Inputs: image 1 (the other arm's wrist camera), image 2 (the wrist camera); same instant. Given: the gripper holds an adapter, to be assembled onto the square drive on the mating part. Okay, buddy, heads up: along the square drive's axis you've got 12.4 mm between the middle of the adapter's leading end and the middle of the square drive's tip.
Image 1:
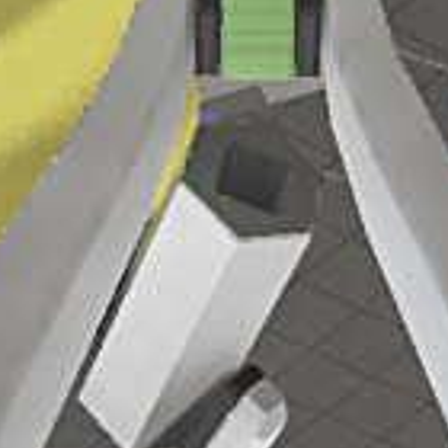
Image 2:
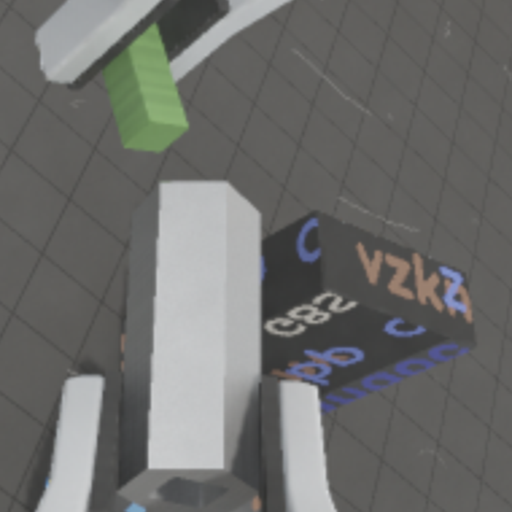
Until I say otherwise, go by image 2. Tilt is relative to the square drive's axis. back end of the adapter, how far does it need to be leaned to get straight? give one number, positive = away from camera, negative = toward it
+10°

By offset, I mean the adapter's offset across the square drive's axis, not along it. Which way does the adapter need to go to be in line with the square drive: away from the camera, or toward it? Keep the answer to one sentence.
It needs to go away from the camera.

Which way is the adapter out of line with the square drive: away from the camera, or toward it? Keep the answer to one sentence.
It is out of line toward the camera.

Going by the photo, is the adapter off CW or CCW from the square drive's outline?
It's off 10° CCW.

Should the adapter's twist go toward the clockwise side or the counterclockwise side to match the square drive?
clockwise

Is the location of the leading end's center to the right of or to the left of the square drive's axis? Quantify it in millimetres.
2.1 mm right

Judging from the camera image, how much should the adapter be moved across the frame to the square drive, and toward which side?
2.1 mm toward the left

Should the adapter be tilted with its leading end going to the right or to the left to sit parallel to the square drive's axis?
left

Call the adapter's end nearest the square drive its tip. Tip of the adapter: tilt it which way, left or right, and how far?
16° to the left
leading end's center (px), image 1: (254, 177)
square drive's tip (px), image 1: (257, 56)
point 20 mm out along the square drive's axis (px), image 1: (255, 209)
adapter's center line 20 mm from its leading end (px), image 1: (190, 301)
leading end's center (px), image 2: (196, 211)
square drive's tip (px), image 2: (156, 137)
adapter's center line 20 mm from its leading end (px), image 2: (192, 360)
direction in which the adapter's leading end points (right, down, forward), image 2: [0.02, -0.82, 0.57]
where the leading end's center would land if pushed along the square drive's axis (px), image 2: (169, 124)
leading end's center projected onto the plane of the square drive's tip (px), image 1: (255, 80)

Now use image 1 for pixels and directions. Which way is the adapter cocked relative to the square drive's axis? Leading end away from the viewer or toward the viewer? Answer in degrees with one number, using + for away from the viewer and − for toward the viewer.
-4
